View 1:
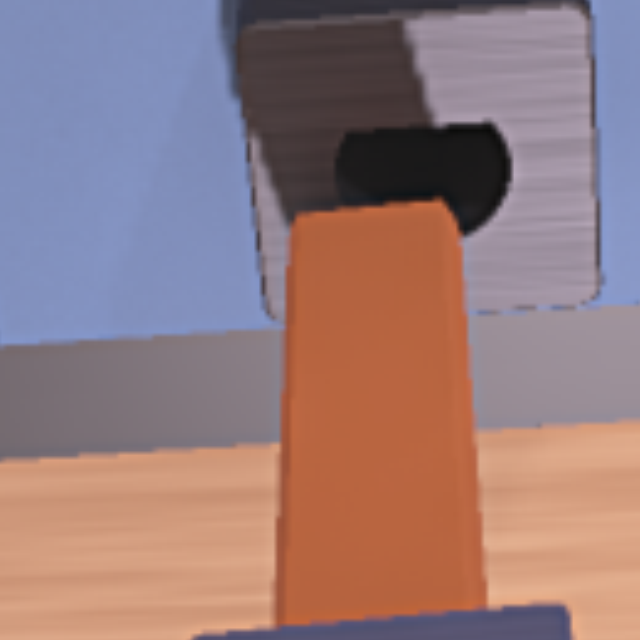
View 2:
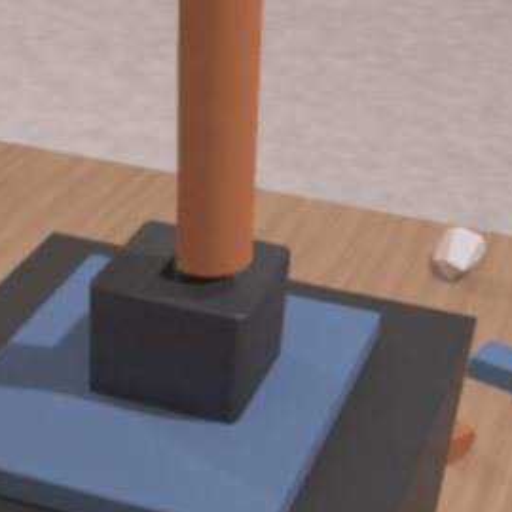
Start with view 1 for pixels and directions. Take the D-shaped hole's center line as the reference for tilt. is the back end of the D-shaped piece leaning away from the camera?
no

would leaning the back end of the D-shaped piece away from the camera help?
yes

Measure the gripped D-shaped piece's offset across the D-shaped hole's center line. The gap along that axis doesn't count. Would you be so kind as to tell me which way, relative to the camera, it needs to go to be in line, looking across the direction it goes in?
Toward the camera

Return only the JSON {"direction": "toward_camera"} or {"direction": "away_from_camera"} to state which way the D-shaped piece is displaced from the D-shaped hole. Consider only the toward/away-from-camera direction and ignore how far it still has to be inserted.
{"direction": "away_from_camera"}

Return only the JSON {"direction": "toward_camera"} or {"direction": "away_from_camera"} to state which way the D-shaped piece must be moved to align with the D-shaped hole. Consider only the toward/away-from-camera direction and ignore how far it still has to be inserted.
{"direction": "toward_camera"}

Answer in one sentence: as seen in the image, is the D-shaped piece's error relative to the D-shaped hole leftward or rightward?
Its error is leftward.
